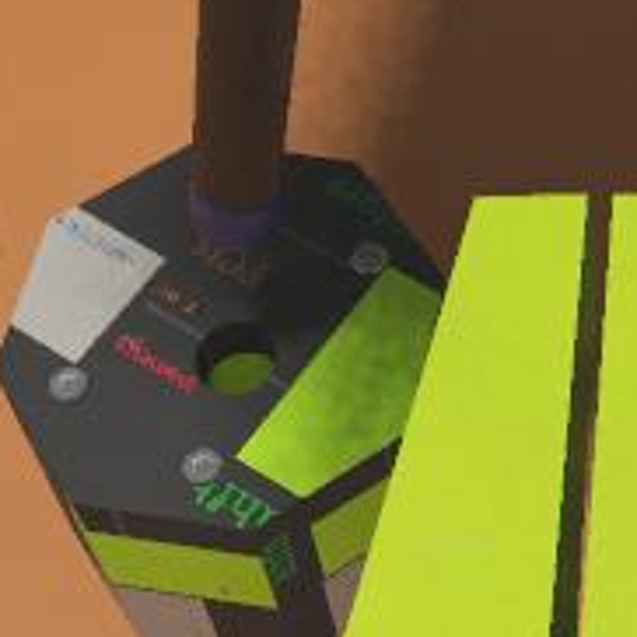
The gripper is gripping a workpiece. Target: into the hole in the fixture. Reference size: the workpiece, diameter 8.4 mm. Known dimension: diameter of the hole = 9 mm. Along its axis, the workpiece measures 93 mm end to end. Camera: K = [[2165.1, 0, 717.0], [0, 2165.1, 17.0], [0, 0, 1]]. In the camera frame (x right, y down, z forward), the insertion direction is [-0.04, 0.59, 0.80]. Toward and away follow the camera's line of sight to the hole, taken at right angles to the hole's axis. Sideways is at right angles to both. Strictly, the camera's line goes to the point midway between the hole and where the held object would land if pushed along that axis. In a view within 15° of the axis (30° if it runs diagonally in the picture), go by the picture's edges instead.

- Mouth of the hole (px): (235, 357)
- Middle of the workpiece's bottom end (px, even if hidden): (233, 215)
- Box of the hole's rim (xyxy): [194, 322, 276, 394]
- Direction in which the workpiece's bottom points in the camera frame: [-0.22, 0.53, 0.82]
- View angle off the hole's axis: 29°
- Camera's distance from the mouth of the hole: 25.0 cm
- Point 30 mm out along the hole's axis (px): (193, 218)
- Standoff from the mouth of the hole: 33 mm
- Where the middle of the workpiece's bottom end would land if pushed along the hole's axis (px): (275, 368)
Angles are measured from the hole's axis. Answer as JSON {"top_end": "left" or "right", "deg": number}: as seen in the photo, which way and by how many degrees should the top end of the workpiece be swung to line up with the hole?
{"top_end": "left", "deg": 8}
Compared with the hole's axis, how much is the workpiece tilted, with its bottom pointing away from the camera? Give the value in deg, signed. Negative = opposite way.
7
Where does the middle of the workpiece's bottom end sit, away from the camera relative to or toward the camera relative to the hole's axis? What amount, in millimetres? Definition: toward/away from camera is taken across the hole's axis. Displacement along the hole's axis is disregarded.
Toward, 3 mm
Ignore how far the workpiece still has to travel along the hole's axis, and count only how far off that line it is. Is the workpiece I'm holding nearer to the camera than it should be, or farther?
It's nearer than it should be.
